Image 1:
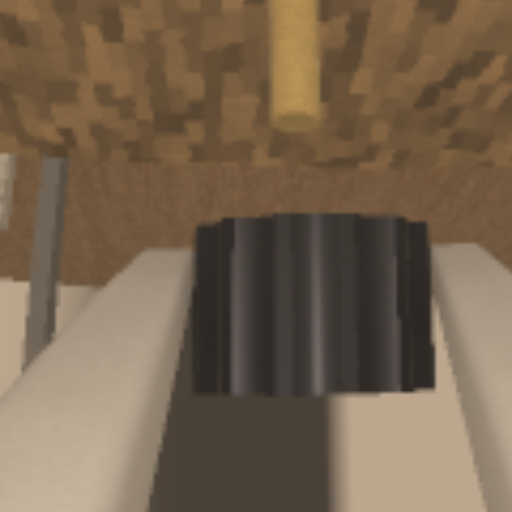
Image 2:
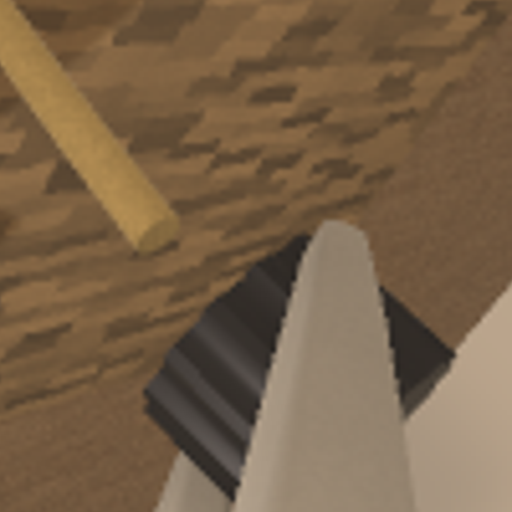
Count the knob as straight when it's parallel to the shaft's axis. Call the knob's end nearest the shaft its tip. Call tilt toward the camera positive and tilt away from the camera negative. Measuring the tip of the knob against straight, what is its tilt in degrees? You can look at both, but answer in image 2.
+5.6°

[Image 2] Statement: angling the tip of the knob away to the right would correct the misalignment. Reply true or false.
true

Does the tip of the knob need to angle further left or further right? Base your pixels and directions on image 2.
Further right

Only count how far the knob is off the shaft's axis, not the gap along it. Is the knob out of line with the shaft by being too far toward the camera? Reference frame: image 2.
Yes
